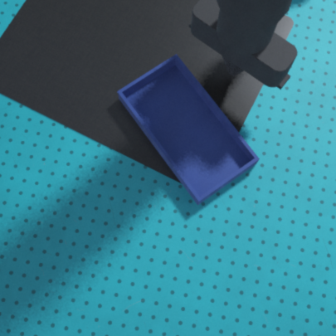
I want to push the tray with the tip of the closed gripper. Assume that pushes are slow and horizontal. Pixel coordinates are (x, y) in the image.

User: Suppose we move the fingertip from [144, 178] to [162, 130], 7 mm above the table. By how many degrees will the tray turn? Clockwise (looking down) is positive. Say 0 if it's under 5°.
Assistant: 14
